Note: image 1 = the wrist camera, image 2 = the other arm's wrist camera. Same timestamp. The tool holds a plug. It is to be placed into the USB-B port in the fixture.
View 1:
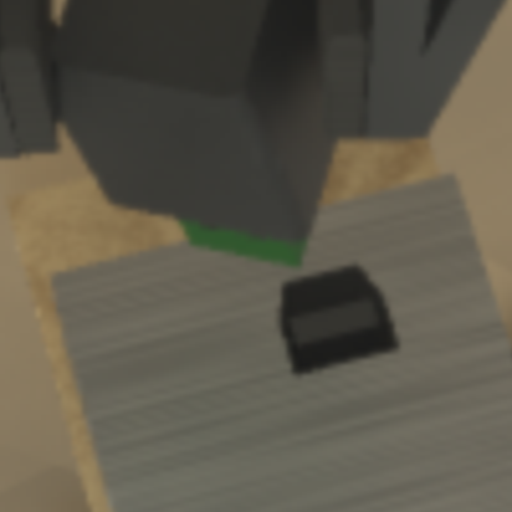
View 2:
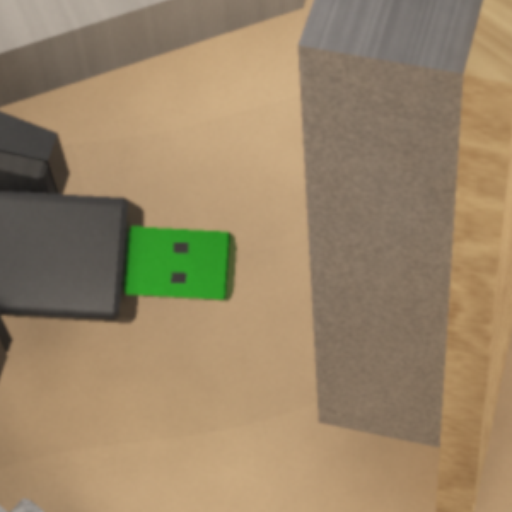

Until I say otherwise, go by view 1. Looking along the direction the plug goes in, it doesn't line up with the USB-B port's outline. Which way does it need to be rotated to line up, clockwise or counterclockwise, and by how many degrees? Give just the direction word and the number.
counterclockwise 31
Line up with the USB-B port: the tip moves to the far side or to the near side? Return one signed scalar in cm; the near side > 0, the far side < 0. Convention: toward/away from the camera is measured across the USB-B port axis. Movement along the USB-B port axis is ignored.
+0.2
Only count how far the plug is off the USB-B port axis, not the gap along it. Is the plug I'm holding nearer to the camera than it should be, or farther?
It's farther than it should be.
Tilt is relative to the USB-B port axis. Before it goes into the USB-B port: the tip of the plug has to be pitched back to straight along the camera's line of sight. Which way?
Toward the lens
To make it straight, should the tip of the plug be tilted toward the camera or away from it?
The tip should be tilted 3° toward the camera.
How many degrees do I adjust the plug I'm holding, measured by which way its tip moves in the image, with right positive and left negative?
-9°
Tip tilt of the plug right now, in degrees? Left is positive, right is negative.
-9°
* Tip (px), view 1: [259, 210]
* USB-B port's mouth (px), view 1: [333, 317]
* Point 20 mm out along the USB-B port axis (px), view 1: [337, 206]
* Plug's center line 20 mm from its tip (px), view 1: [206, 94]
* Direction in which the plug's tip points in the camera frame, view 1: [0.12, 0.25, 0.96]
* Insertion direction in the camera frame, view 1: [-0.04, 0.30, 0.95]
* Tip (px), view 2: [232, 267]
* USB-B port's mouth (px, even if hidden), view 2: [357, 241]
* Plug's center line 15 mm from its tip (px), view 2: [107, 260]
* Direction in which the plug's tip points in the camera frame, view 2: [1.00, 0.05, -0.05]
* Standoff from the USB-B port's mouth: 1.4 cm
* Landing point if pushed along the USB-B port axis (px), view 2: [349, 290]
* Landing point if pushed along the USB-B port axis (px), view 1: [262, 289]
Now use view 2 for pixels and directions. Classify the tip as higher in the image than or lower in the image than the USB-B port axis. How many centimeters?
0.6 cm lower
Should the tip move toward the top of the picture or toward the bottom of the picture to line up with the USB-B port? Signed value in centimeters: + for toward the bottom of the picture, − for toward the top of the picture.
-0.6
